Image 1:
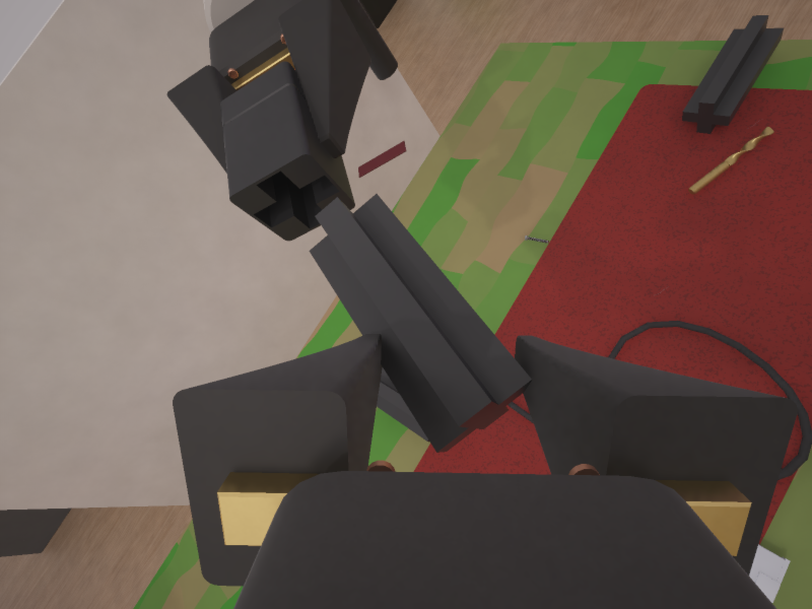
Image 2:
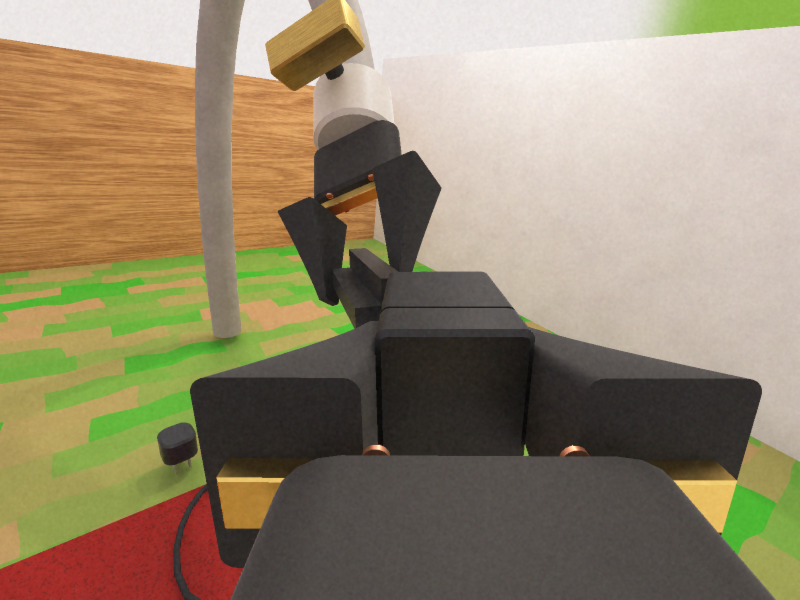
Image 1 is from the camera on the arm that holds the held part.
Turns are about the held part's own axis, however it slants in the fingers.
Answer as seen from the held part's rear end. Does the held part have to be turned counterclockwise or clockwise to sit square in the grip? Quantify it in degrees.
23.6° clockwise
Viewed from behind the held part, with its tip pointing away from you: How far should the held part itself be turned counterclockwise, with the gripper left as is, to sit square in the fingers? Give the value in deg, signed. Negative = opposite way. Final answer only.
-23.6
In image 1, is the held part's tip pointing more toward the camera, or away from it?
Away
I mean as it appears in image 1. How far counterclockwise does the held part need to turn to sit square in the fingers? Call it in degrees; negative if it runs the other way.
-23.6
